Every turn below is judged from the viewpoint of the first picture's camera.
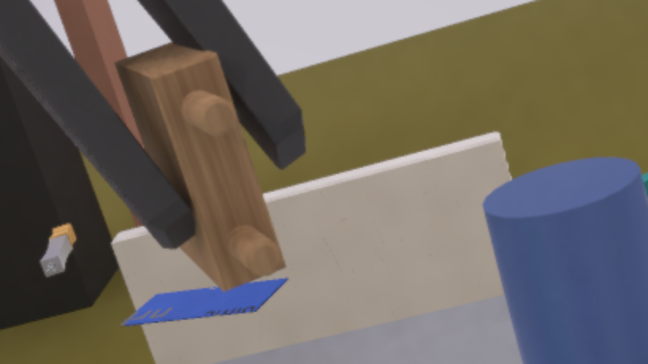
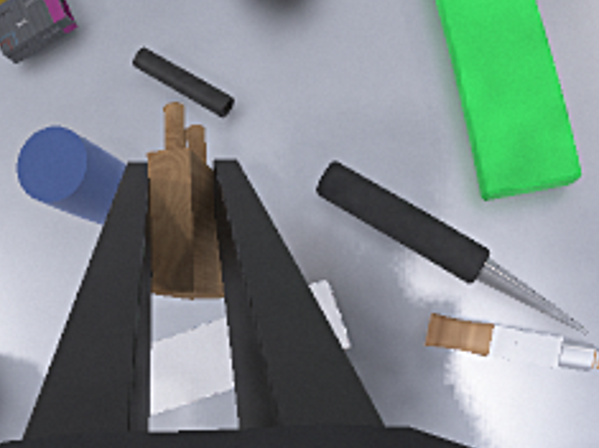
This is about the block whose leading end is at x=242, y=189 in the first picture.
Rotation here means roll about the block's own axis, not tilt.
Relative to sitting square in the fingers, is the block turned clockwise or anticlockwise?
Clockwise
